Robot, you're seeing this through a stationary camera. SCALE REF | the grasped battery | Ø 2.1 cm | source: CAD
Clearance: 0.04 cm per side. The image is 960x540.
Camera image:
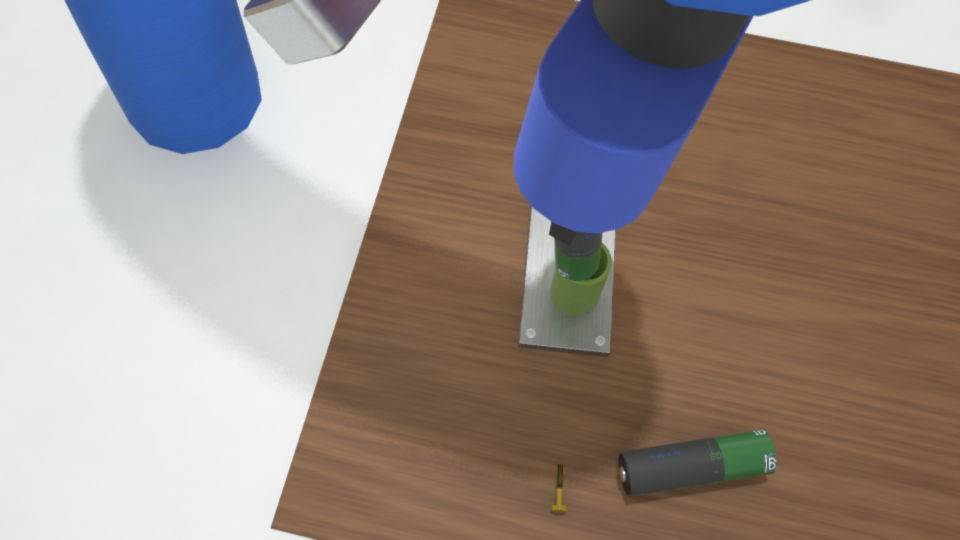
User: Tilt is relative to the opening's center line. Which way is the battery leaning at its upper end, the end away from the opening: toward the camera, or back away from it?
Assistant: Toward the camera

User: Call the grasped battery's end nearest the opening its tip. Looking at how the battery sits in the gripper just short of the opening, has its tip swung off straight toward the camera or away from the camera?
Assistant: Its tip has swung 3° away from the camera.

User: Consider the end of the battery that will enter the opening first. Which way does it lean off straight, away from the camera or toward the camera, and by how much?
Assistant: Away from the camera, 3°

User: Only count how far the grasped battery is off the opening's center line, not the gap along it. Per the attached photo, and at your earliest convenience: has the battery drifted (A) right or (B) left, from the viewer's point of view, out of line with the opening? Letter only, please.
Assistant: B

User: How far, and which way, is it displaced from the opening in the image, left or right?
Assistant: 3.4 mm left

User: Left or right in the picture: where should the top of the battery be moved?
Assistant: Right

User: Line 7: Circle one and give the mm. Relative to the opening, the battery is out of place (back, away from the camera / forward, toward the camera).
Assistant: Forward, toward the camera, 6.4 mm
